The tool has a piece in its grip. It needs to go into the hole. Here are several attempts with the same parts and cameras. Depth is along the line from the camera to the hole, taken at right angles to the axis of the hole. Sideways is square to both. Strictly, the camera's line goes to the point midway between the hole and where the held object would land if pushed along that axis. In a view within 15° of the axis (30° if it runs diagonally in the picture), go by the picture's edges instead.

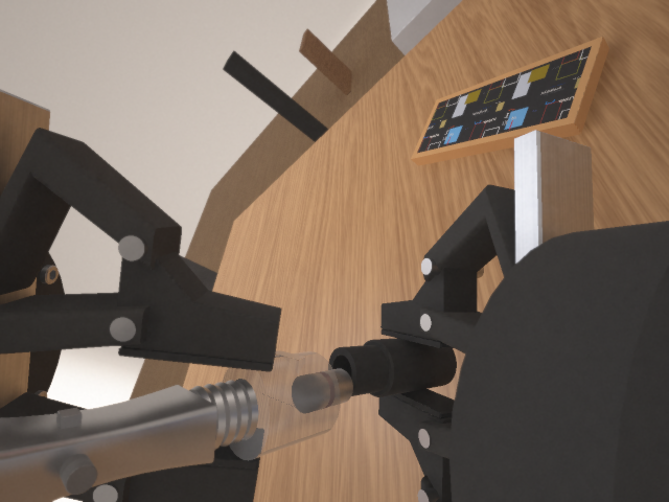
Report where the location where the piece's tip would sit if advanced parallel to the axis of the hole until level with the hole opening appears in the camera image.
(347, 384)
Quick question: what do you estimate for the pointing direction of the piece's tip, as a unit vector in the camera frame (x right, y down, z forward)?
[0.70, 0.10, 0.70]

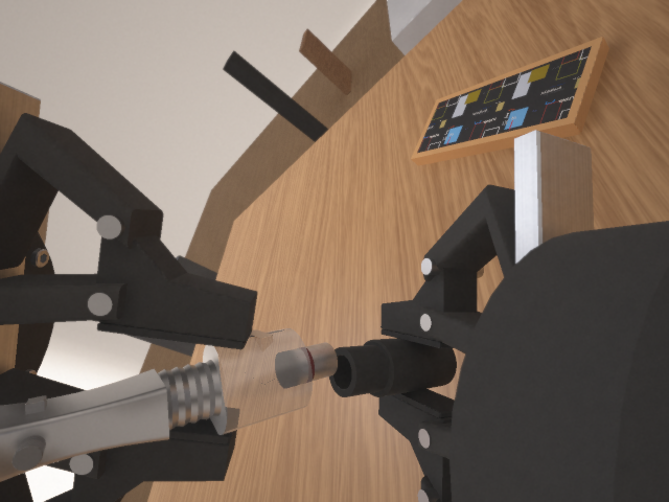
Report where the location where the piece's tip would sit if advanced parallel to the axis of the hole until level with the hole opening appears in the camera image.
(346, 357)
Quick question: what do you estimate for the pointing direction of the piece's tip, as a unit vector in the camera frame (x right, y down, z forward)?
[0.83, -0.05, 0.55]

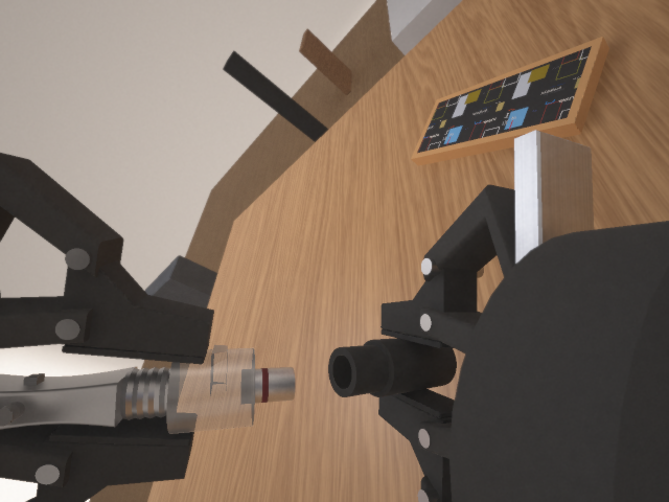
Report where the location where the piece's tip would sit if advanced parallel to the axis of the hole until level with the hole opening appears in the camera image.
(327, 378)
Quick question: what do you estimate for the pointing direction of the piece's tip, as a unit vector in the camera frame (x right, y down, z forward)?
[0.96, 0.03, 0.26]

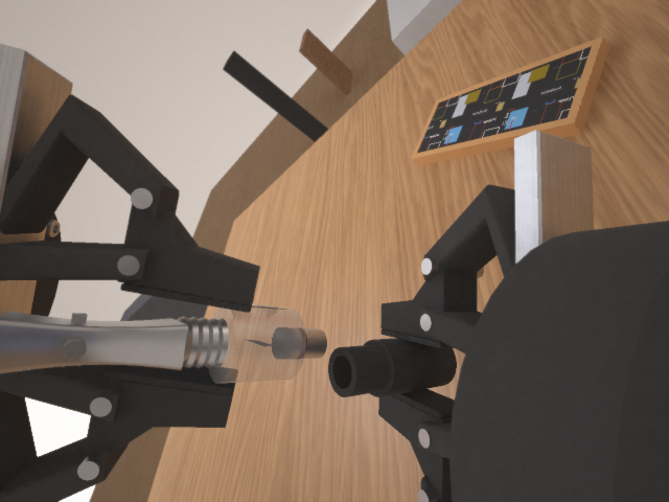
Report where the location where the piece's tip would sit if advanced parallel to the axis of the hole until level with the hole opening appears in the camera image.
(323, 343)
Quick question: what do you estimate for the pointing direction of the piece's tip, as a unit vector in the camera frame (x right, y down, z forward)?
[0.81, 0.15, 0.57]

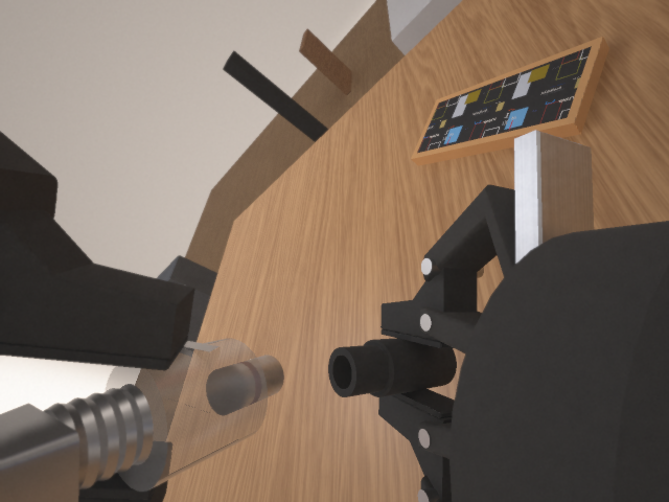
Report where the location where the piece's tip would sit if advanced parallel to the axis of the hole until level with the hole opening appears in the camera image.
(358, 364)
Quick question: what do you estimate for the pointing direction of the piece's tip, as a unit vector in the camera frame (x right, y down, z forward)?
[0.56, 0.03, 0.83]

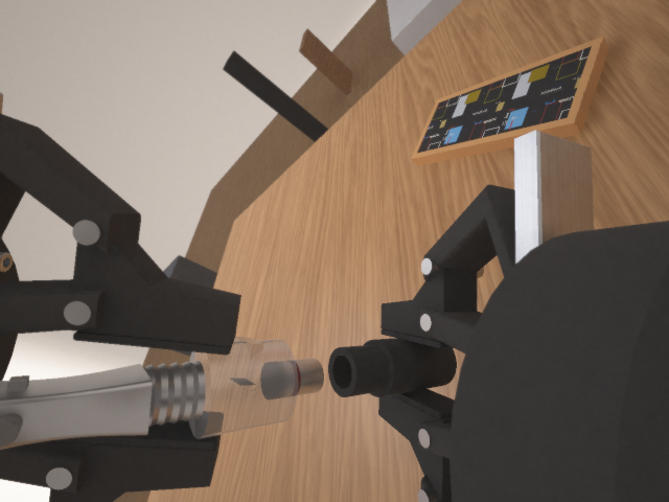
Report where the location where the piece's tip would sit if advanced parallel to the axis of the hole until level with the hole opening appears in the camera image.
(341, 371)
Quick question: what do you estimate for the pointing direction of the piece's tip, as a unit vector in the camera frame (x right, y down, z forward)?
[0.82, 0.09, 0.57]
